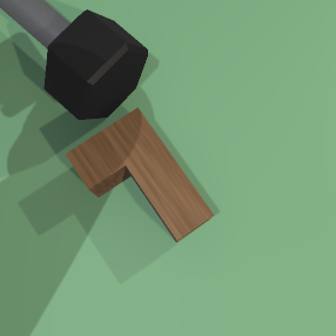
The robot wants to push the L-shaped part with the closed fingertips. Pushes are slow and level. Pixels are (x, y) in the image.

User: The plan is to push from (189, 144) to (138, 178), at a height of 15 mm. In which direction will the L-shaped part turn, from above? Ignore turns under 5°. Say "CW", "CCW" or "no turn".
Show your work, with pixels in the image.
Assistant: In the image, it goes mostly left.
The center of mass is at (143, 174).
The push's line passes through the center of mass.
Pushing left, through the center of mass, slides it with almost no turn.
Answer: no turn
